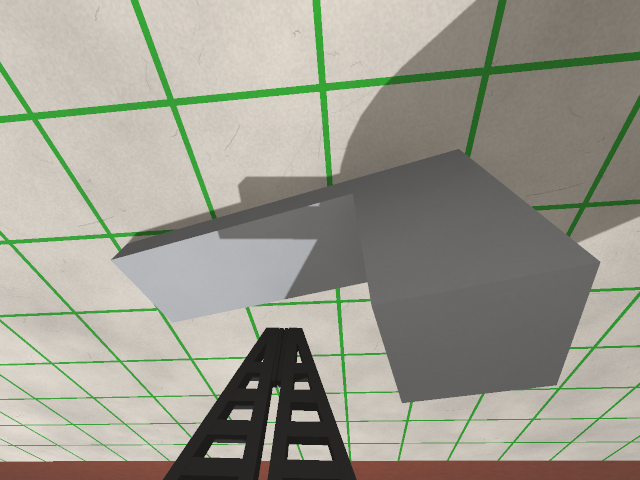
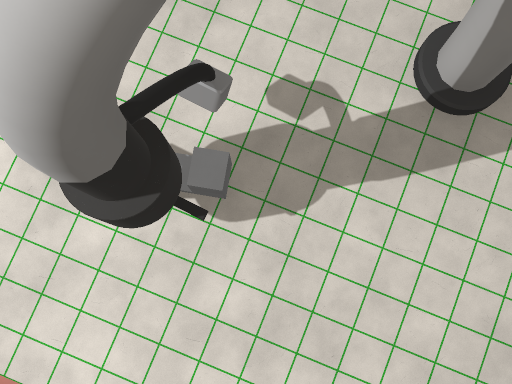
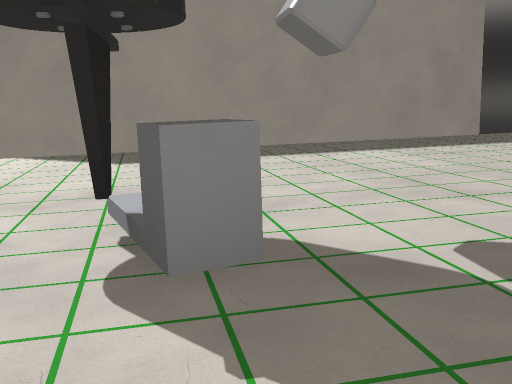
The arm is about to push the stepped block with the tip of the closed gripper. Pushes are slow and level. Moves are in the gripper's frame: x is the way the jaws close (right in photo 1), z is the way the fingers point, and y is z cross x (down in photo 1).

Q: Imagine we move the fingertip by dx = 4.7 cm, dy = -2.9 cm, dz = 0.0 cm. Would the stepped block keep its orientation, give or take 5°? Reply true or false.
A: false

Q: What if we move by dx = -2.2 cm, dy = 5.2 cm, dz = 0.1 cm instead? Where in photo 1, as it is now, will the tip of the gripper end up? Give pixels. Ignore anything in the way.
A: (249, 396)

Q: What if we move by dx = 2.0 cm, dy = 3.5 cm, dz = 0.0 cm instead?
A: (336, 381)

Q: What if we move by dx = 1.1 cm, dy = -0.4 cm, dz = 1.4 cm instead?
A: (315, 294)

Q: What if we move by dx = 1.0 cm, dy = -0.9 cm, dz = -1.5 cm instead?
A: (308, 357)

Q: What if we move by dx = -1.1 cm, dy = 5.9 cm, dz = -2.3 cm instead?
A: (263, 463)
